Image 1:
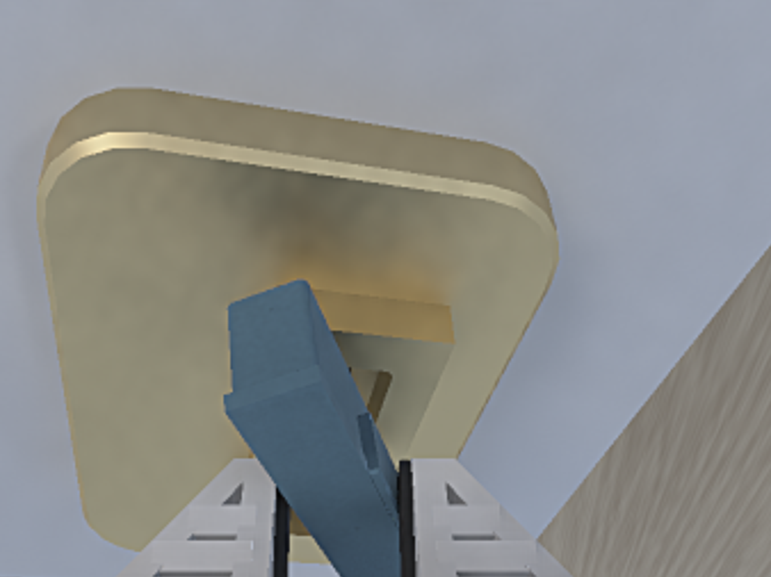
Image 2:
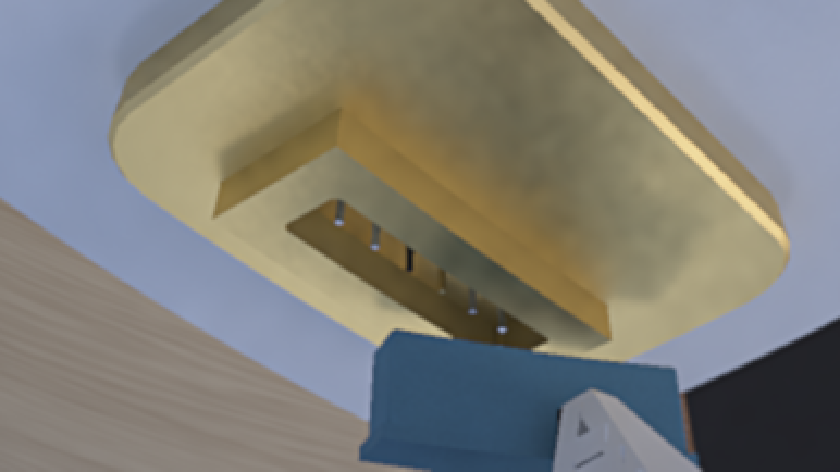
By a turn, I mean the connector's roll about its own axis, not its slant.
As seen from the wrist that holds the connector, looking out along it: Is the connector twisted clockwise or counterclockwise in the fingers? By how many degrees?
18.2 degrees counterclockwise
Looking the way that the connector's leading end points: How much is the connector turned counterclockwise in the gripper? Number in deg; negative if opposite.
18.2
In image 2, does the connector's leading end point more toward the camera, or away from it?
Away
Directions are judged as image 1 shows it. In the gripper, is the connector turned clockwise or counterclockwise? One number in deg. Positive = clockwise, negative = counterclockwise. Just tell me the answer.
-18.2
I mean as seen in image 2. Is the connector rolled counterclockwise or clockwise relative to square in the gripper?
Counterclockwise
